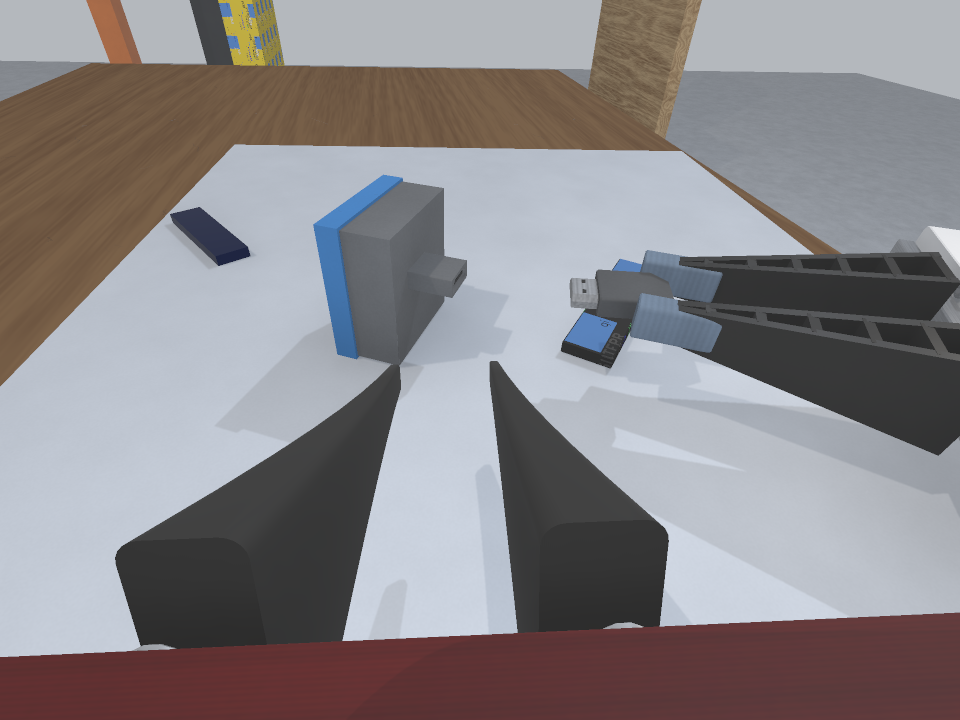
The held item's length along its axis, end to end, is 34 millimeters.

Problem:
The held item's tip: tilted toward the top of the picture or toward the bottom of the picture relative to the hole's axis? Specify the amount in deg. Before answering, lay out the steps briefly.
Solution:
Tip at (570, 290)
30 mm back along its center line: (657, 296)
If it were straight, that would be at (658, 307)
The difference has a component of 11.2 px toward the top of the picture
At about 2.95 px/mm, that's 11.2 / 2.95 = 3.8 mm
Its back end leans asin(3.8 / 30) = 7° that way, so its tip points toward the bottom of the picture
=> 7 deg down
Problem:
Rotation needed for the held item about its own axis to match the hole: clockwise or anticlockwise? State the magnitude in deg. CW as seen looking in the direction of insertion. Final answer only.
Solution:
3 deg clockwise
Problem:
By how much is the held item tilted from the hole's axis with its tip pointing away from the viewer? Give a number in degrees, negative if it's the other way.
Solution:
-9
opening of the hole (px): (459, 278)
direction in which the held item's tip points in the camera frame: [-0.99, -0.08, 0.07]
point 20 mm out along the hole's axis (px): (510, 288)
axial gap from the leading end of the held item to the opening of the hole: 41.6 mm
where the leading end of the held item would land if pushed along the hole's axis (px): (459, 269)
